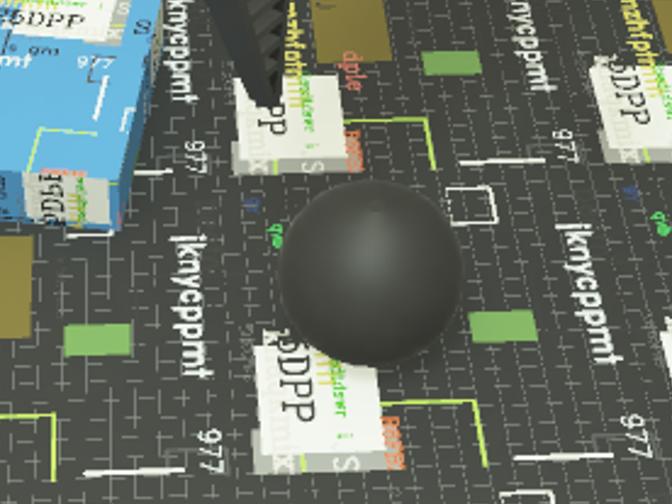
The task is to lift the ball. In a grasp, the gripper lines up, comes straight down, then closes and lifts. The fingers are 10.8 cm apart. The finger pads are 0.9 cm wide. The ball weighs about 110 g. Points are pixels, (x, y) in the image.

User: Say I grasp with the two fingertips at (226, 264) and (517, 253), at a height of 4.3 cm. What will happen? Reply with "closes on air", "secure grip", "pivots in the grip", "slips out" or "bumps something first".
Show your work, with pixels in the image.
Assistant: Way in: clear.
The fingers overlap it by 2.6 cm from their tips.
Width at the pads: 6.7 cm
Once gripped, the pads press on it about 10° from head-on.
Weight: about 110 g
Center of mass: (370, 273), 0.1 cm horizontally from the middle of where it's gripped
The pads can hold that.
Answer: secure grip
